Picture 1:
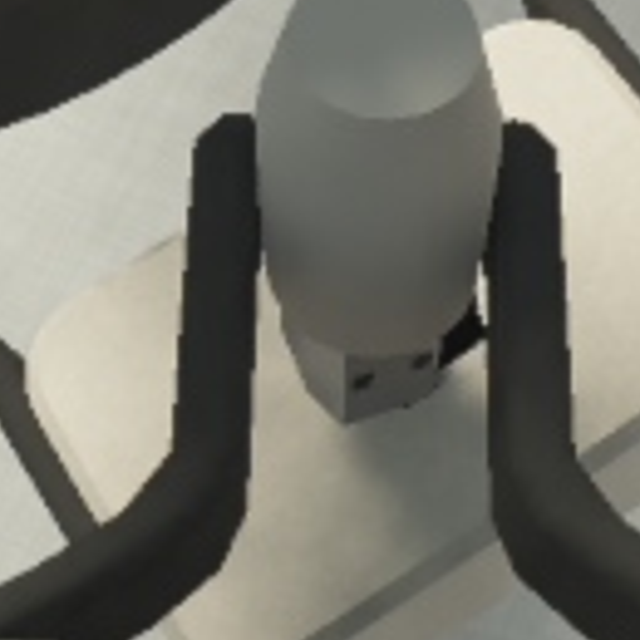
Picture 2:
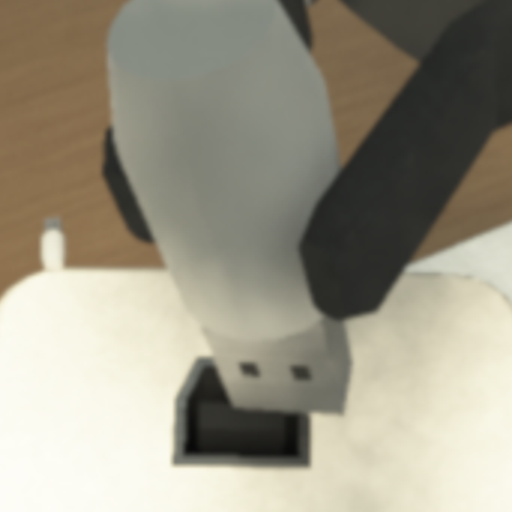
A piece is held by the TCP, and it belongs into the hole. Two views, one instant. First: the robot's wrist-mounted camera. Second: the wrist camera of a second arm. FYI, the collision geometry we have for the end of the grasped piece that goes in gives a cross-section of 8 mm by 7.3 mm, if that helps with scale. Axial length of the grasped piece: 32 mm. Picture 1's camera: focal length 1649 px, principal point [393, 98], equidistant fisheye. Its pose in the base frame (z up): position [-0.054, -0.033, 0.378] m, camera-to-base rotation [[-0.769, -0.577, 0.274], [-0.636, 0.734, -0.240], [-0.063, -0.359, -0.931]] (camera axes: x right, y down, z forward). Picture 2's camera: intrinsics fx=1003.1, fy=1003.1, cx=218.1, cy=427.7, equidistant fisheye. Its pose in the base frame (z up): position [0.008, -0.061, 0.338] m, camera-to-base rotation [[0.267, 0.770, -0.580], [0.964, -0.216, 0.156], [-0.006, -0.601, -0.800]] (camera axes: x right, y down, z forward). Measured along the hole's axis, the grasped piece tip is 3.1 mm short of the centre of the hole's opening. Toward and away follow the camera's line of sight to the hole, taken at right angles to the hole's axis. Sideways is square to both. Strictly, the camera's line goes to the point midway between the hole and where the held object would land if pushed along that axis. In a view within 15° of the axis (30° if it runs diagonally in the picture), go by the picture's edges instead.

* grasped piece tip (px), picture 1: [365, 360]
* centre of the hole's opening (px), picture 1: [411, 318]
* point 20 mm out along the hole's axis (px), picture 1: [360, 182]
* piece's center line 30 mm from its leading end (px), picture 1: [382, 63]
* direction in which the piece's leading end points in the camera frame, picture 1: [-0.04, 0.57, 0.82]
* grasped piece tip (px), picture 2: [297, 369]
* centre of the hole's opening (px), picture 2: [242, 410]
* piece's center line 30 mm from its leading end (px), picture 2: [200, 51]
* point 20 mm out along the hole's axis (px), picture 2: [245, 237]
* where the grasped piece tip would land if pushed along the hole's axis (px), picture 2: [295, 391]
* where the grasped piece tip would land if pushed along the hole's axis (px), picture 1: [373, 376]
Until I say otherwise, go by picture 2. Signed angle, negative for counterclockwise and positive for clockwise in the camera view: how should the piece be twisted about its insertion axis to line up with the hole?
-11°
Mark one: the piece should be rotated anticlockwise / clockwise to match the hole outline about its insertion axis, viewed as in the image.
anticlockwise
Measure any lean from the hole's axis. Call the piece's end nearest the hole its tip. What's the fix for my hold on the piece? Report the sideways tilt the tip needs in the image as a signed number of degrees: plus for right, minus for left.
-12°
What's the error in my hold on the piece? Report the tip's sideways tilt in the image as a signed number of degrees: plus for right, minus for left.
12°
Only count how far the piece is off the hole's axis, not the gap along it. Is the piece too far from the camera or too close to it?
Too far from the camera, by 2.0 mm.
